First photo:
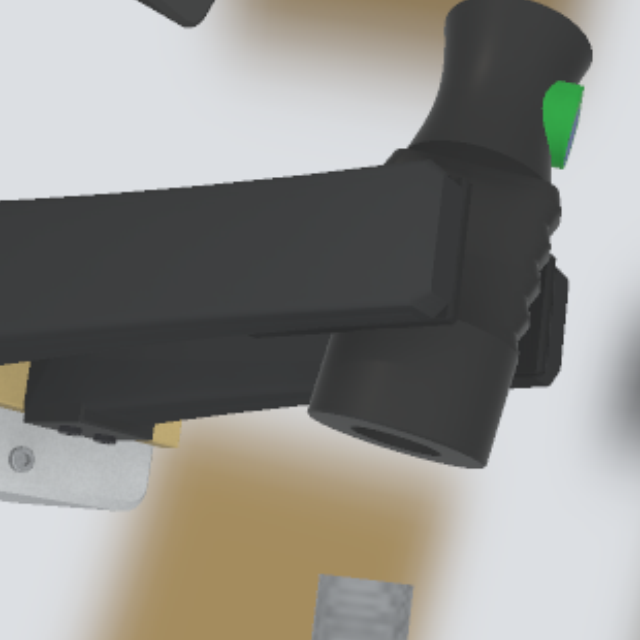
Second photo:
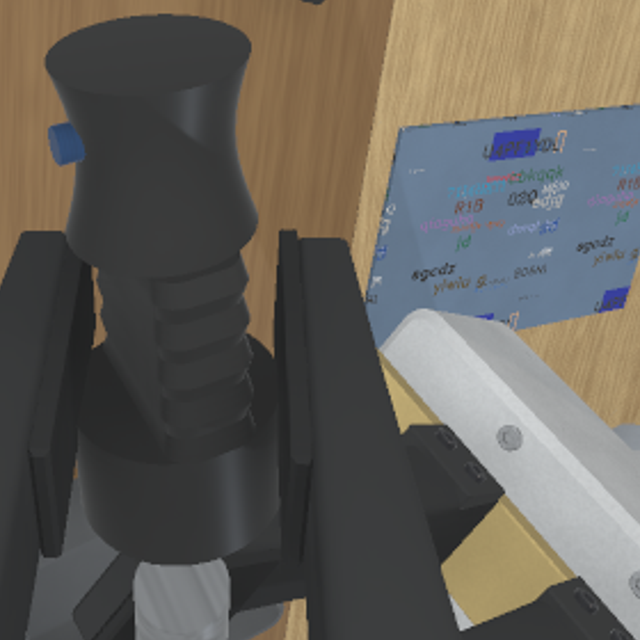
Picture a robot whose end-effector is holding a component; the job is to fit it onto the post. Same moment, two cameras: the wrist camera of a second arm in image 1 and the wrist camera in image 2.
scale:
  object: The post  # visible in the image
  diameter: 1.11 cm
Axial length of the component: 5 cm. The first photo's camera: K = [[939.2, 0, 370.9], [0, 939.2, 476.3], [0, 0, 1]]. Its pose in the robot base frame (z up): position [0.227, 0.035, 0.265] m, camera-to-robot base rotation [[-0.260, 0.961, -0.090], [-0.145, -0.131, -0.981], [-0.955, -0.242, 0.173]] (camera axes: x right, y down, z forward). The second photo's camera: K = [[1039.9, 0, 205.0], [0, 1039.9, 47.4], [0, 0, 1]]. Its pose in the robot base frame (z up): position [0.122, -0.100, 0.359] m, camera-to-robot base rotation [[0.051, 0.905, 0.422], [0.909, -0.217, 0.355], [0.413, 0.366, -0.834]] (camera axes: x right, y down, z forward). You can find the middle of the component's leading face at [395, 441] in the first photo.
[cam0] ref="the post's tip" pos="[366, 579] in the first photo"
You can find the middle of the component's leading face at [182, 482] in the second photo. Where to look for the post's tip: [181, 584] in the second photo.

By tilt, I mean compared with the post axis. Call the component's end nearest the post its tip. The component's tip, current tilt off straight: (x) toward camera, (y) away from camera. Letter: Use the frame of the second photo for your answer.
x
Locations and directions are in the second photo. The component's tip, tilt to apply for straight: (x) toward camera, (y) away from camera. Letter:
y
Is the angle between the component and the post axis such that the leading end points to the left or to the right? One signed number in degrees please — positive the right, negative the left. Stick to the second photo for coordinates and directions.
3
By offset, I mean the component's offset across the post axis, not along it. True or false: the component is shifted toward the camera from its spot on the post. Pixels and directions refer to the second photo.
False
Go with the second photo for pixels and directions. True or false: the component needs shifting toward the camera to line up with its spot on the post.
True
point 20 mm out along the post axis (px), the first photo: [386, 411]
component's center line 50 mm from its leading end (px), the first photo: [516, 47]
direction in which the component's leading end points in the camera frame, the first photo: [-0.29, 0.95, -0.07]
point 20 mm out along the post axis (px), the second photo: [181, 476]
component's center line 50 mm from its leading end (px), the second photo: [148, 55]
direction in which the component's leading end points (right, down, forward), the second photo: [0.05, 0.92, 0.39]
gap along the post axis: 16 mm
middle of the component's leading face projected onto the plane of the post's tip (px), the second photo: [183, 569]
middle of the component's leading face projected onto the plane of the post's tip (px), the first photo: [379, 581]
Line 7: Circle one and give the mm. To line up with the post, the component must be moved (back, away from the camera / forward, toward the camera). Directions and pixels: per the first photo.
Back, away from the camera, 1 mm
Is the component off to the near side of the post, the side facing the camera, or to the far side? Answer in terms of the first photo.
near
